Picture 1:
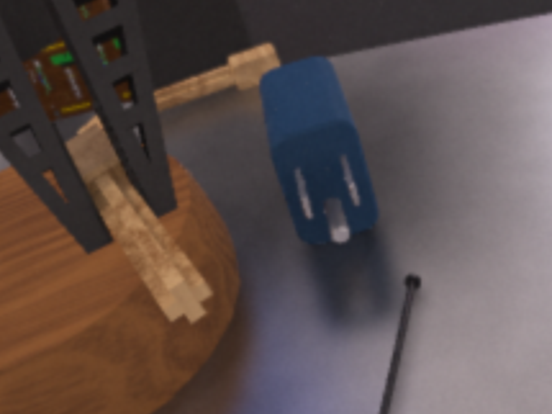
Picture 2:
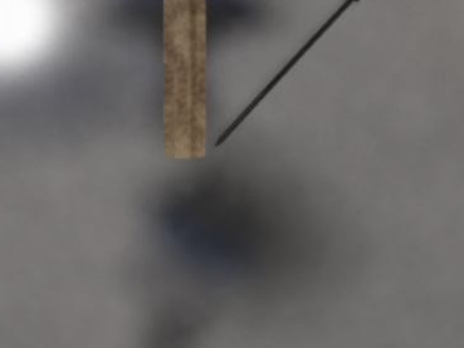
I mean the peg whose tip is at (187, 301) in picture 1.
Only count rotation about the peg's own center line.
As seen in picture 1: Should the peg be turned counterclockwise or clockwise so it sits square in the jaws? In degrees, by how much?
clockwise, 7.7°
